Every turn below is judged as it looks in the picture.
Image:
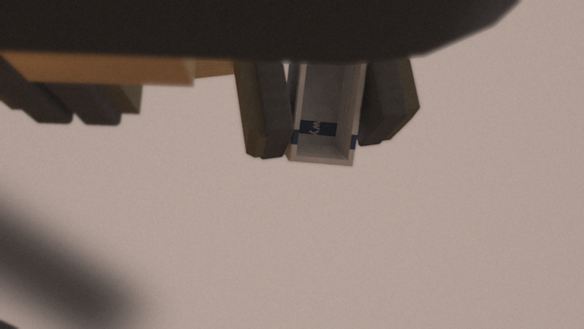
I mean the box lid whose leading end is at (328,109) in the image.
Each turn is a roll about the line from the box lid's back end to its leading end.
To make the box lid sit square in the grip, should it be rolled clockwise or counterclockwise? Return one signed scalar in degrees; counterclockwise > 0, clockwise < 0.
+12.1
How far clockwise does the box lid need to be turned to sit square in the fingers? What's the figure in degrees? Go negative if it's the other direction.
-12.1
